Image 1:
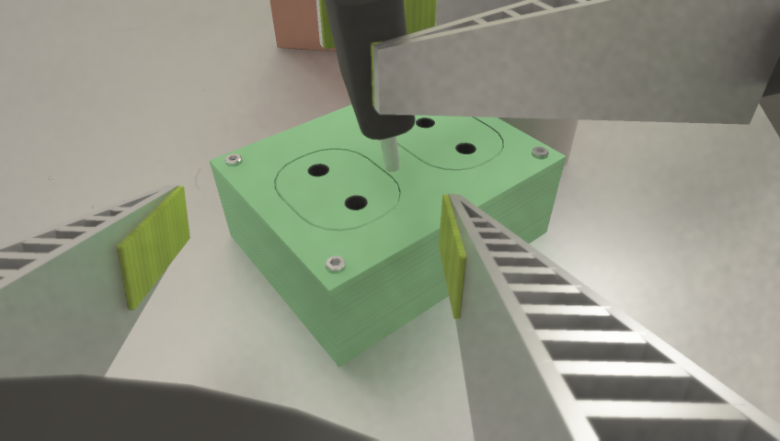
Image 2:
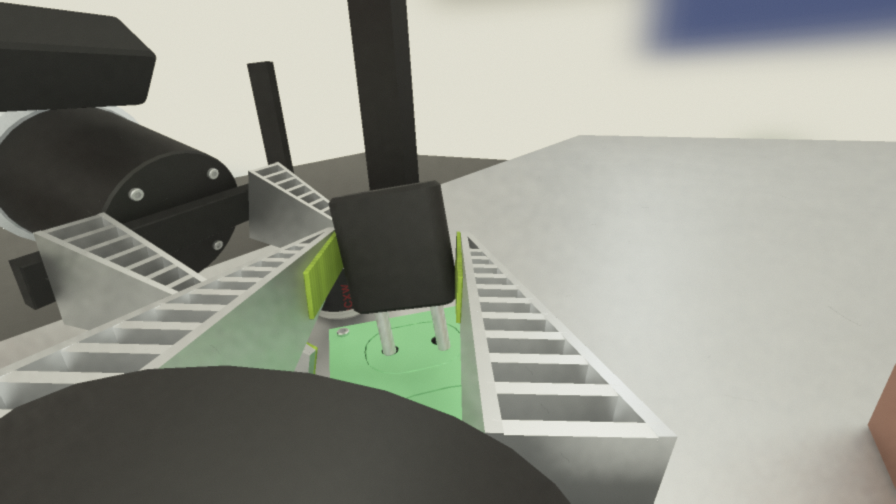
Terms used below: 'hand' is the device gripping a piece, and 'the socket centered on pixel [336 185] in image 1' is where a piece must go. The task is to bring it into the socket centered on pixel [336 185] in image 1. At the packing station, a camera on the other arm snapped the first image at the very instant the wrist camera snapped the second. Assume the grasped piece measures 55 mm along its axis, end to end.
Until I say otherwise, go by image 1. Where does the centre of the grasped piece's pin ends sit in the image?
[384, 144]
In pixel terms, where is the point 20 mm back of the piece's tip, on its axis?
[374, 88]
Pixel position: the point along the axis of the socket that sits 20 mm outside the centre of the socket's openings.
[330, 125]
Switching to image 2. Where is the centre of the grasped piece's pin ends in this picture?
[417, 351]
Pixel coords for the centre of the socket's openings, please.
[415, 345]
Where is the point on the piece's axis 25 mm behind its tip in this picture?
[402, 280]
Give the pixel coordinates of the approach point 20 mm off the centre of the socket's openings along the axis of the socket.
[410, 298]
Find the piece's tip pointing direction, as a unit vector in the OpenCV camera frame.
[0.17, 0.96, 0.22]
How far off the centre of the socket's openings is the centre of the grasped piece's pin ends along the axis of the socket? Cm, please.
0.8 cm
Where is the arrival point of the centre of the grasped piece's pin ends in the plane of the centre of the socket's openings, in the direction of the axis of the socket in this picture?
[418, 371]
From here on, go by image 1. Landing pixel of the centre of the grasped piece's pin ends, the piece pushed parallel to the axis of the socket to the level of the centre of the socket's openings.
[384, 168]
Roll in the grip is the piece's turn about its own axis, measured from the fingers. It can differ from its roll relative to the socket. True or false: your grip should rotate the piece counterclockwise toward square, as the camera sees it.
True
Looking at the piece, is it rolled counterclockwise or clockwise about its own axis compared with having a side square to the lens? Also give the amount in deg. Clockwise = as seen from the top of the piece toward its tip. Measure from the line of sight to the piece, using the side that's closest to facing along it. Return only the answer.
8° counterclockwise
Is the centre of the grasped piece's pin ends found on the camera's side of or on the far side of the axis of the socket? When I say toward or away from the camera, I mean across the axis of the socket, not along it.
far side
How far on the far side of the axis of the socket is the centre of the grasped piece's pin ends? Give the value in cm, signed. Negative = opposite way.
0.7
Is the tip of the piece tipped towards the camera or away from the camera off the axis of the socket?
away
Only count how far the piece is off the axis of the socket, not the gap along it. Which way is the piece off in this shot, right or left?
It's off to the right.
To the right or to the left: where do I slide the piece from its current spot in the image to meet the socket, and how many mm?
To the left, 14 mm
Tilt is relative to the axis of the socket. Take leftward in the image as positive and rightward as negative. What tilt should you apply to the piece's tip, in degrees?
7°
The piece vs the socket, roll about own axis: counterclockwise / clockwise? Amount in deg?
24° clockwise
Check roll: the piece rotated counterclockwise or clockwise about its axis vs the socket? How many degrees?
24° clockwise
